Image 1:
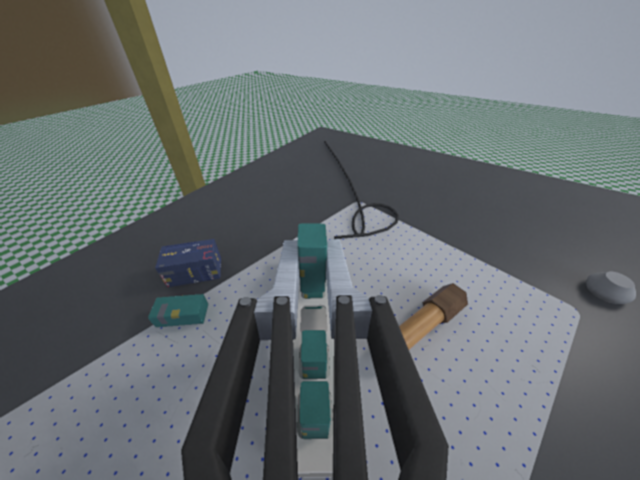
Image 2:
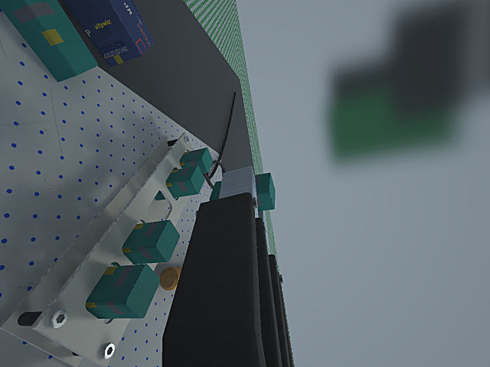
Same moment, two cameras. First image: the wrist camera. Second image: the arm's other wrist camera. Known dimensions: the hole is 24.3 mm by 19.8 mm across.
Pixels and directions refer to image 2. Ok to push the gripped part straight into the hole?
Yes. It's lined up and straight, so push it straight in.
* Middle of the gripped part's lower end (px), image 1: [312, 280]
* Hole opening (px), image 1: [313, 318]
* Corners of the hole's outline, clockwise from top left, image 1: [300, 305], [326, 304], [327, 333], [299, 334]
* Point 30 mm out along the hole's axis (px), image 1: [313, 294]
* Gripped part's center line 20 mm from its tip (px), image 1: [312, 257]
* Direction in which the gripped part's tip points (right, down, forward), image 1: [0.00, 0.74, 0.67]
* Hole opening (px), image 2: [160, 209]
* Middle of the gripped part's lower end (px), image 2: [216, 198]
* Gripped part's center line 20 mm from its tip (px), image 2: [245, 194]
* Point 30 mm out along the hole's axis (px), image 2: [199, 203]
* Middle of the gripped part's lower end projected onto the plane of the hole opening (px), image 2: [161, 207]
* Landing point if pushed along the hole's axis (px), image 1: [313, 316]
